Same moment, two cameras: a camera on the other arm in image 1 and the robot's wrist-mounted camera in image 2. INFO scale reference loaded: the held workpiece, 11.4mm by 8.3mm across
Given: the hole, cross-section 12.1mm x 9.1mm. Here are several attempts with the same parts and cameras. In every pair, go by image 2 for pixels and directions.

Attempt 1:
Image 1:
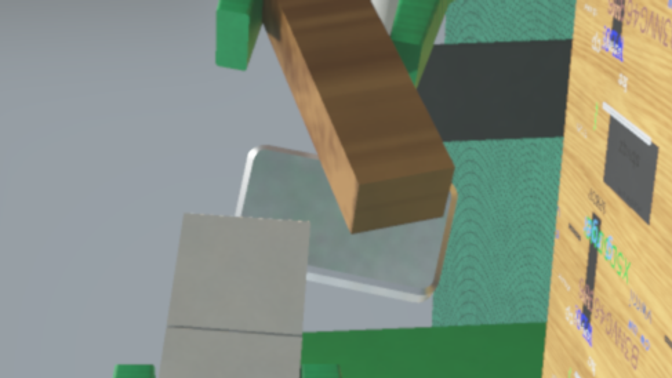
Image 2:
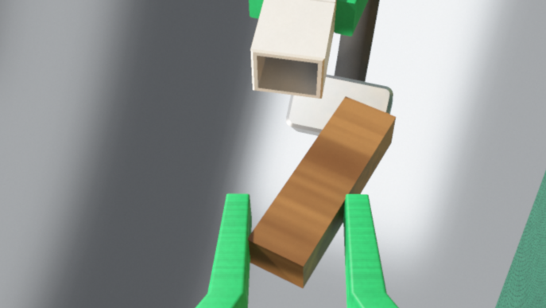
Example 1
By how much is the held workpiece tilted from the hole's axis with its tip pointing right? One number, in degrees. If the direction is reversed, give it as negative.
+20.0

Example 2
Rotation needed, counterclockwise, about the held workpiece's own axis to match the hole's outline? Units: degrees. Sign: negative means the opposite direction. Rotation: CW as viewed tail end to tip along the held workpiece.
-1.0

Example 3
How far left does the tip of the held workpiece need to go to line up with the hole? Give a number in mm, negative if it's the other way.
+17.9

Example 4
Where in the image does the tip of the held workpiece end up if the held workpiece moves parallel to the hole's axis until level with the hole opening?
(369, 112)

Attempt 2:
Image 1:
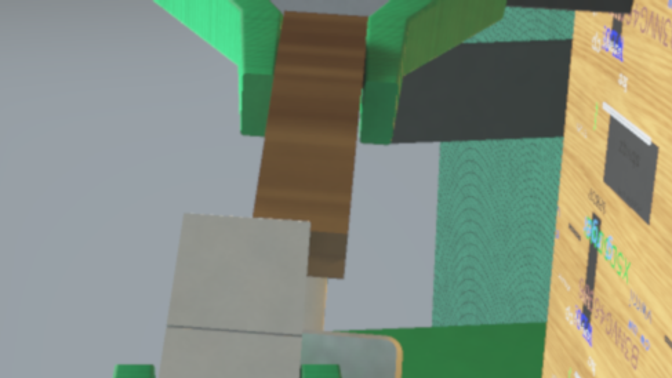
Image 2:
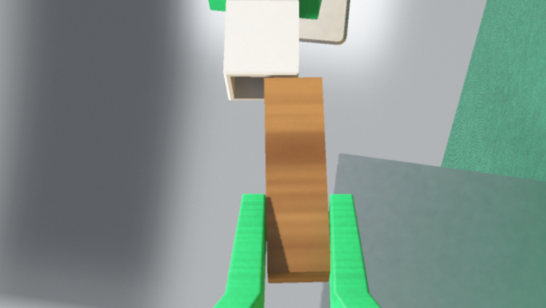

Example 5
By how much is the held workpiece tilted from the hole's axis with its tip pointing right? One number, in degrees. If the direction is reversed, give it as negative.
-1.9

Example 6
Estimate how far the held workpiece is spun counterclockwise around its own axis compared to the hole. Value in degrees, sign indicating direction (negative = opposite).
-1.0

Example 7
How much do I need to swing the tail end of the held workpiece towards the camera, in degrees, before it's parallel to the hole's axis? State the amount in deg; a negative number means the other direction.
-0.1

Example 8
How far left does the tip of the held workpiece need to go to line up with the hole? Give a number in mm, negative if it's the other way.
+6.1

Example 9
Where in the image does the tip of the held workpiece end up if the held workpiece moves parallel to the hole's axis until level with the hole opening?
(292, 86)

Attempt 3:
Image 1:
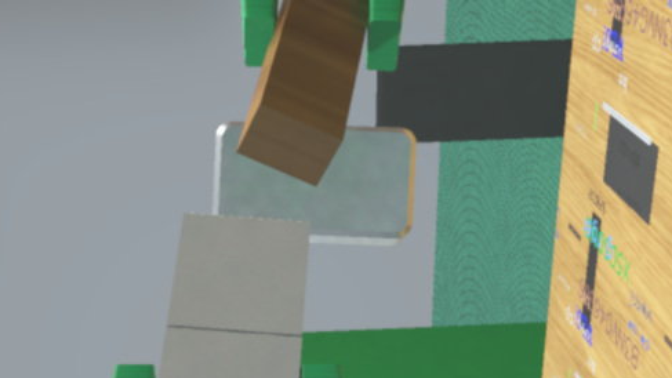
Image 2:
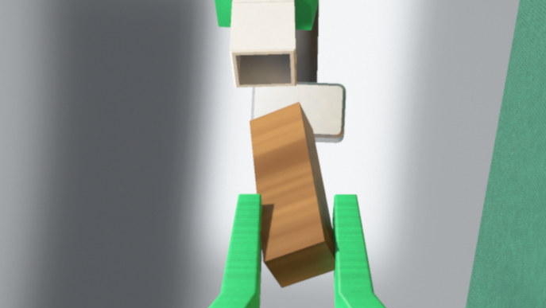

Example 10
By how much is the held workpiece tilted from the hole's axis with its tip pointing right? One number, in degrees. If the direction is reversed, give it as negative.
-5.0

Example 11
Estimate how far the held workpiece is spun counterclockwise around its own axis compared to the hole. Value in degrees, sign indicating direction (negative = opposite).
+19.6

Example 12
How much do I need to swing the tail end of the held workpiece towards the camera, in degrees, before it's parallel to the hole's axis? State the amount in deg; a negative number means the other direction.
-8.5

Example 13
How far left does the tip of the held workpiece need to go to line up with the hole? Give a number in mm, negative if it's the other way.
+3.9

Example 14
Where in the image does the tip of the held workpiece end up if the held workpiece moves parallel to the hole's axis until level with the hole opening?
(281, 69)
